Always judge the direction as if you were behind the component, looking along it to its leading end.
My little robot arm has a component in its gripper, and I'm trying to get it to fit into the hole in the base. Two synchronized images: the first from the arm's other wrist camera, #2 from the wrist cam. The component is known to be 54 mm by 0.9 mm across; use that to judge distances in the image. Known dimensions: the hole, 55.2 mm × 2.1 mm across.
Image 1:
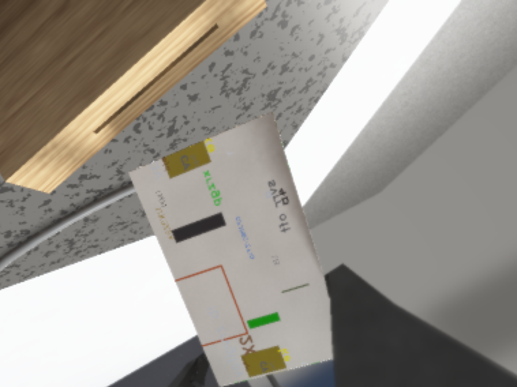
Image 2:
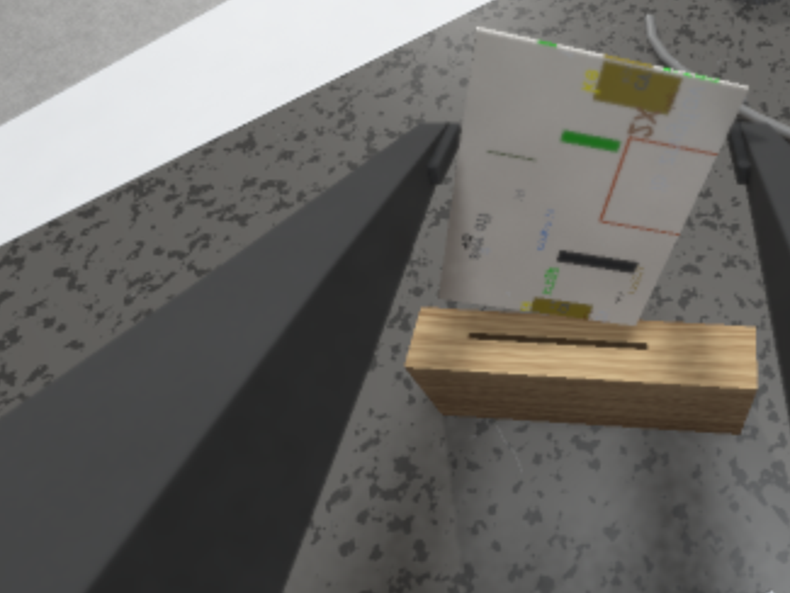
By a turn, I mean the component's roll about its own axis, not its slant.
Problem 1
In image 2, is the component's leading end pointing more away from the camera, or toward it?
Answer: away
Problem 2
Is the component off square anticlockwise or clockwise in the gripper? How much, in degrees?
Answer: 1° anticlockwise
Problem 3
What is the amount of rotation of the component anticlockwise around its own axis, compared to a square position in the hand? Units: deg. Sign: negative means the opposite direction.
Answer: +1
